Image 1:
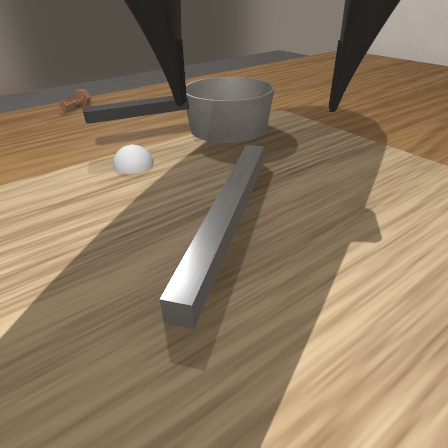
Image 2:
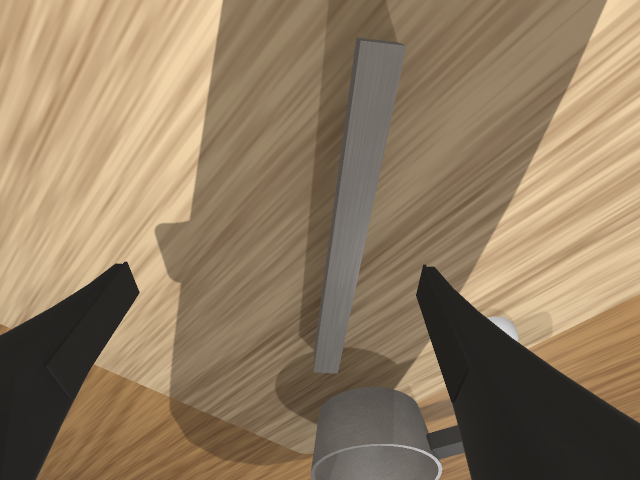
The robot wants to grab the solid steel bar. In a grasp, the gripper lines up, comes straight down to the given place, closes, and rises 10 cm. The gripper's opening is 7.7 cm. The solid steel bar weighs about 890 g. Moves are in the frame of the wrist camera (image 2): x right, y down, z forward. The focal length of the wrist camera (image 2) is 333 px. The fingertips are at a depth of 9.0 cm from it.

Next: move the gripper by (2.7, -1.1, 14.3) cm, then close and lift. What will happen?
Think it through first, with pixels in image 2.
Open fingertips: (287, 238) and (397, 239)
Their height above the table: 0.3 cm
Way in: clear.
The fingers overlap it by 1.9 cm from their tips.
Width at the pads: 2.1 cm
Once gripped, the pads press on it about 5° from head-on.
Weight: about 890 g
Center of mass: (344, 250), 0.4 cm horizontally from the middle of where it's gripped
The pads can hold that.
Answer: It's held firmly, and lifts cleanly.

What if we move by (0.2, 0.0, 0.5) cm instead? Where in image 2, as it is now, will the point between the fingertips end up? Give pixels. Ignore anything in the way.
(285, 277)

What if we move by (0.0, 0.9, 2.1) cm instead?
(285, 297)

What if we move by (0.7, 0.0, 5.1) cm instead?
(308, 264)

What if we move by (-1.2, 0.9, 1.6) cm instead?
(245, 299)
